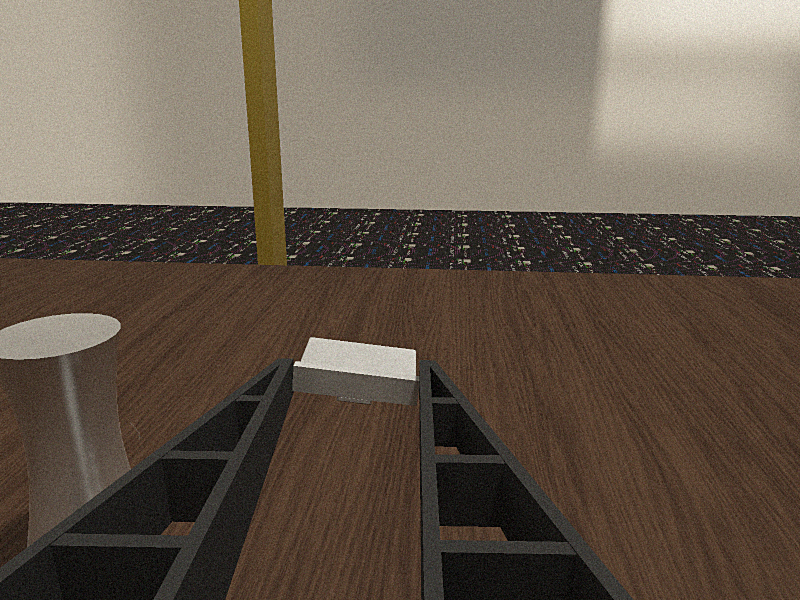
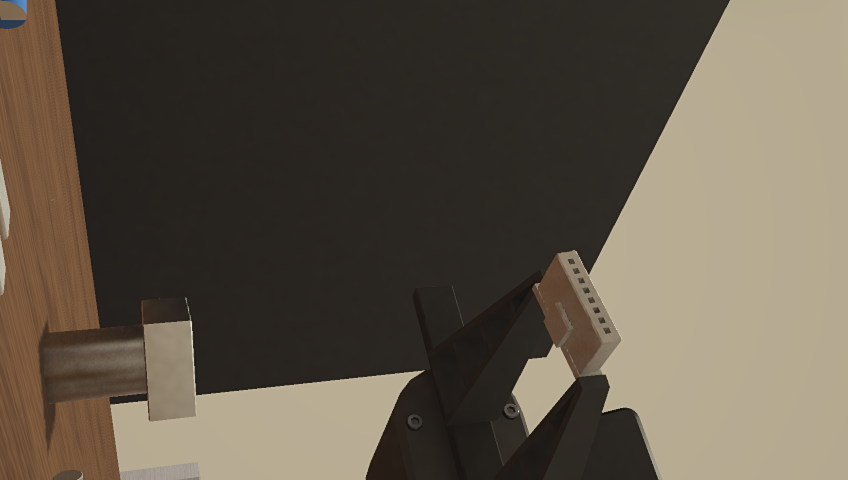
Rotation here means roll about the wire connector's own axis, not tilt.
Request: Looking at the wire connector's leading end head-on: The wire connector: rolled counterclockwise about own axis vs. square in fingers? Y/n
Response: Yes
